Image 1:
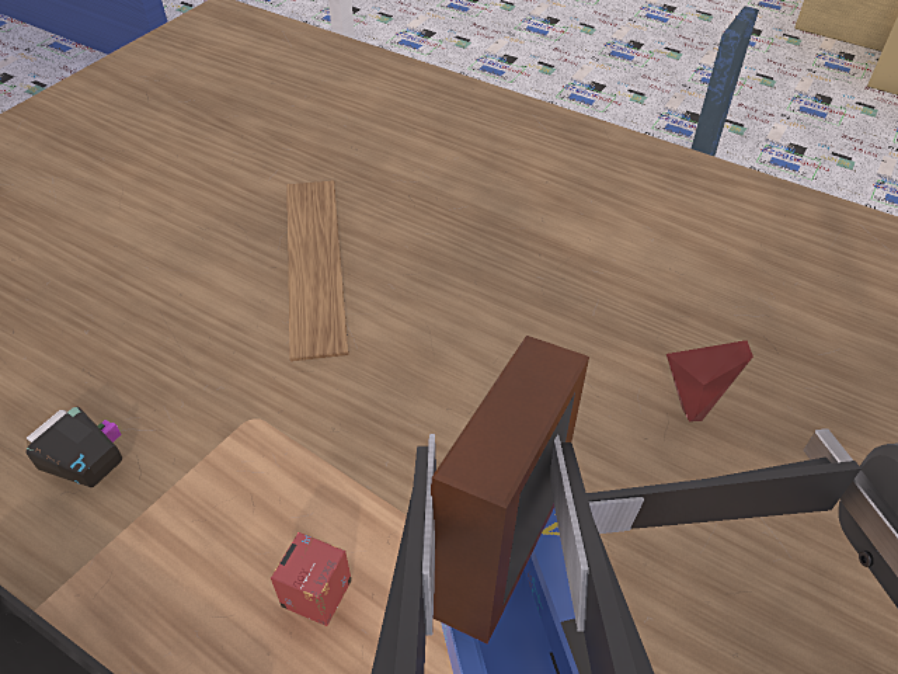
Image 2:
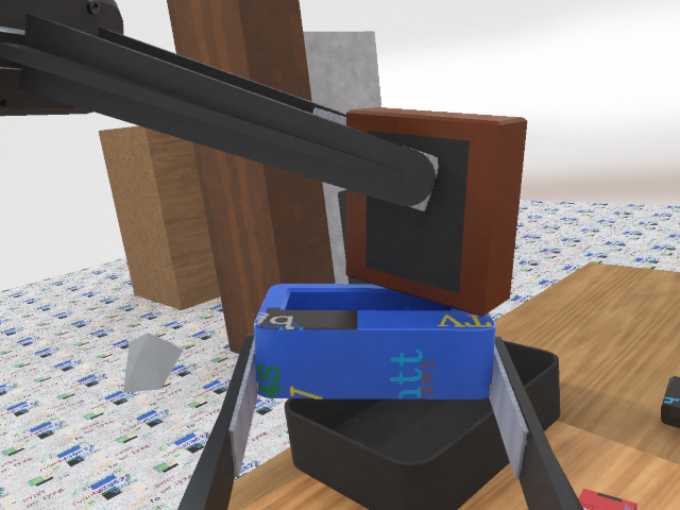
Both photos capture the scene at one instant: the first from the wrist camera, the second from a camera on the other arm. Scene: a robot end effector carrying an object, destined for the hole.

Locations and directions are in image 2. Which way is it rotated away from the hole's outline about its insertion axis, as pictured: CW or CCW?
CW

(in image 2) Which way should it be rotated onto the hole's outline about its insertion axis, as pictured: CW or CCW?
CCW

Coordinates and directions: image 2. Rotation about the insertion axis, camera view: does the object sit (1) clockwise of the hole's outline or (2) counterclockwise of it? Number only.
1

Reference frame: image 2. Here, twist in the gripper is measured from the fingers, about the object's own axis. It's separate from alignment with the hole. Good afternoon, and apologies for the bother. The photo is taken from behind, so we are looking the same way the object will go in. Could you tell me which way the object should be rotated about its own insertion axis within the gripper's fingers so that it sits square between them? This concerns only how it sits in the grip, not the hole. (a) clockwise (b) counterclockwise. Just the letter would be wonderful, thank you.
b

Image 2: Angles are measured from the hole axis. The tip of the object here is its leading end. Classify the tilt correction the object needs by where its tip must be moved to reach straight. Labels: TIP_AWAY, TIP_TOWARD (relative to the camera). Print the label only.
TIP_TOWARD

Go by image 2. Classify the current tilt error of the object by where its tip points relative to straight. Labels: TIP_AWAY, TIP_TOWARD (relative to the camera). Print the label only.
TIP_AWAY

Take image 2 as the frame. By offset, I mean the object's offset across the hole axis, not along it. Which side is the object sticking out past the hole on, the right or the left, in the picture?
right

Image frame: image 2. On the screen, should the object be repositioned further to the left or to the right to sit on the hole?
It should be repositioned further to the left.
